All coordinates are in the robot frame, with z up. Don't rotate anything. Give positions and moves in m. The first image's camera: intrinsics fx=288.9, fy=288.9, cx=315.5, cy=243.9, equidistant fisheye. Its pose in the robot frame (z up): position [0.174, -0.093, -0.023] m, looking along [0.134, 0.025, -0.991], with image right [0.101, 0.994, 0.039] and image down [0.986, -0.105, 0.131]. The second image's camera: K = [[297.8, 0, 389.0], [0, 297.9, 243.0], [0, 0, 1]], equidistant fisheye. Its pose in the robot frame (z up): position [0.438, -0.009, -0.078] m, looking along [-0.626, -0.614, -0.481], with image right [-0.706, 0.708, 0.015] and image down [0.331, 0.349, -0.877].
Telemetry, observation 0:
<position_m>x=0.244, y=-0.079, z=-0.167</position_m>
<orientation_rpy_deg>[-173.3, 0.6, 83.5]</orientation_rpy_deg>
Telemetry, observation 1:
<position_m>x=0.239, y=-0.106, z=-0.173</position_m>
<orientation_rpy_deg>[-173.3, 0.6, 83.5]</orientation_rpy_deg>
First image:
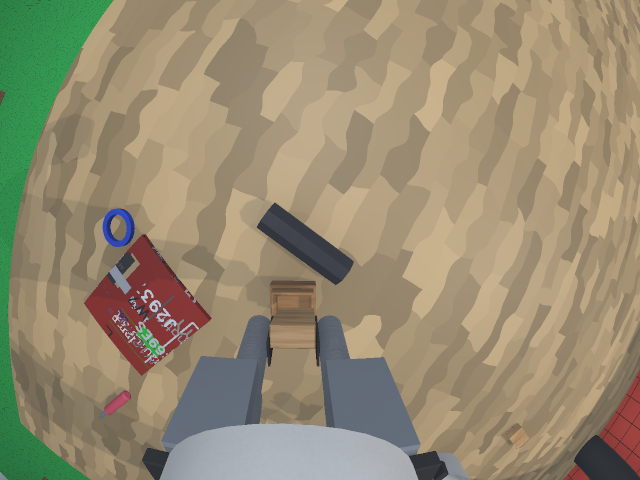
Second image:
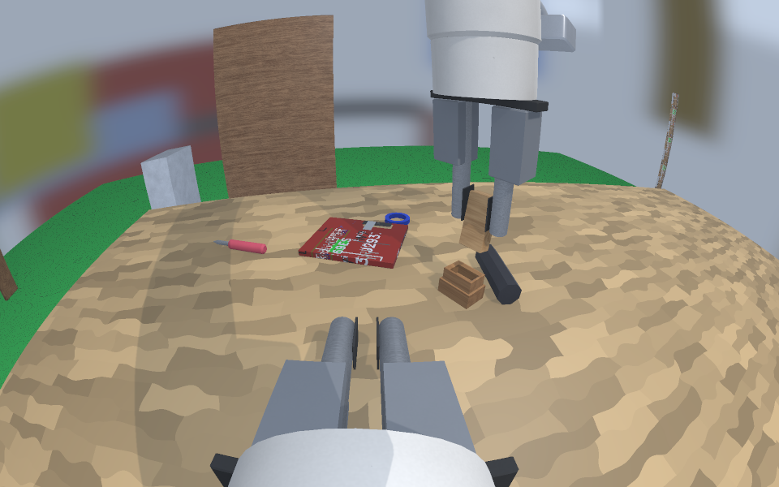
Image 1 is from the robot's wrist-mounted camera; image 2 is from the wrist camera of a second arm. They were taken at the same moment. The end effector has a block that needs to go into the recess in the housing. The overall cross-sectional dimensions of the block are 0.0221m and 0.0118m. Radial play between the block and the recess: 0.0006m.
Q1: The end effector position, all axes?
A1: x=0.239, y=-0.106, z=-0.173
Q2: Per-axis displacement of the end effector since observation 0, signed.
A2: x=-0.005, y=-0.027, z=-0.006
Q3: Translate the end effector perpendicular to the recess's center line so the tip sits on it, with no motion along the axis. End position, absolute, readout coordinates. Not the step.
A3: x=0.240, y=-0.110, z=-0.173
